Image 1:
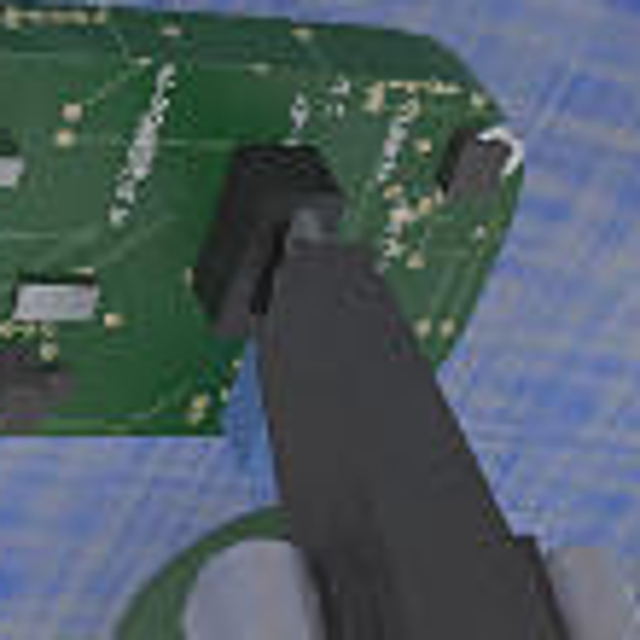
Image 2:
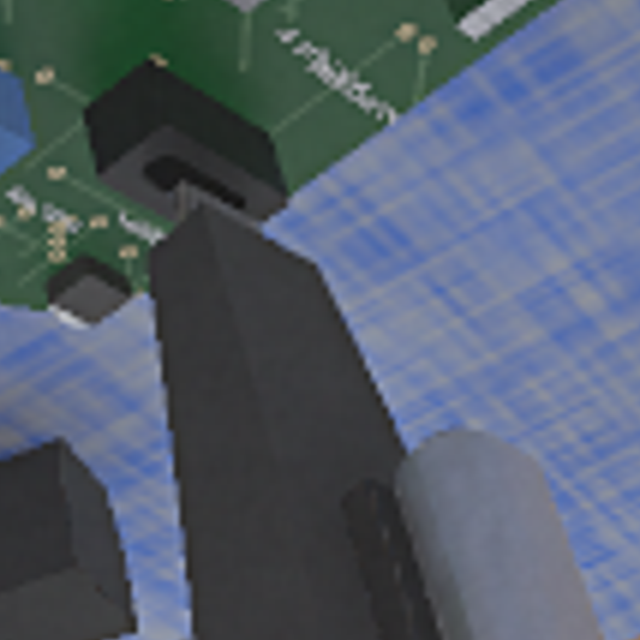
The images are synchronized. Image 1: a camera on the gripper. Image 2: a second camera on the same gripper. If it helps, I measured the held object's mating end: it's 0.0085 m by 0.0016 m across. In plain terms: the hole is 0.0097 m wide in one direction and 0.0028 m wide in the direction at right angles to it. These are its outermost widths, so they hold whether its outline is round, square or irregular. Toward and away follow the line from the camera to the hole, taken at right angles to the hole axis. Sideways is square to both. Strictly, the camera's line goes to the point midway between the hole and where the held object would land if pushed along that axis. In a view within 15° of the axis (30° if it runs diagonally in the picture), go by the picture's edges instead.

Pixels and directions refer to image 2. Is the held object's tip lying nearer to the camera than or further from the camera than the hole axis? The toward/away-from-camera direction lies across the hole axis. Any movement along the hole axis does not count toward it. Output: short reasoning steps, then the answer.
Image 2: tip at [215, 208], hole at [196, 190]
Image 1: tip at [293, 249], hole at [280, 268]
Let g be the gap along the axis, d the offset away from image 2's camera, and s the offset to the right in image 2
s ≈ 1.0 mm
In image 2 it looks 1.6 mm out along the axis: 0.77 g + 0.63 d = 1.6
In image 1 it looks 1.5 mm across the axis (right is positive): 0.94 d - 0.33 s = 1.5
Solving: g = 0.5 mm, d = 1.9 mm
So: further

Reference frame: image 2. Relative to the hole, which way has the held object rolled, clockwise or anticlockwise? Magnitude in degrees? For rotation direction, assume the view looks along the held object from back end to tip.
anticlockwise, 5 deg

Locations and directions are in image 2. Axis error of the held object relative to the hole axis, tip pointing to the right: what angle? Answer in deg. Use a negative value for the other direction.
-2

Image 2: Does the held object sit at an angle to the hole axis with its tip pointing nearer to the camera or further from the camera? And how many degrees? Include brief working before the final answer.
Tip at [215, 208]
30 mm back along its center line: [317, 534]
If it were straight, that would be at [306, 569]
The difference has a component of 27.8 px nearer to the camera
At about 7.85 px/mm, that's 27.8 / 7.85 = 3.5 mm
Its back end leans asin(3.5 / 30) = 7° that way, so its tip points further from the camera
So: further, 7 deg
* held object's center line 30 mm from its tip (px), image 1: [391, 566]
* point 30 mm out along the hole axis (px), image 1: [426, 561]
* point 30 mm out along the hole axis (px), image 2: [286, 551]
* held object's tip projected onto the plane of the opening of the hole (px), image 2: [214, 203]
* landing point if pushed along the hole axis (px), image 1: [291, 245]

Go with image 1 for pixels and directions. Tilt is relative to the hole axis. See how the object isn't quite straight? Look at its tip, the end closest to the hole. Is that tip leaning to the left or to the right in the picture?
Right

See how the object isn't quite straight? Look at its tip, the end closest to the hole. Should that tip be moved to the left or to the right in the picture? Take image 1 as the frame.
Left
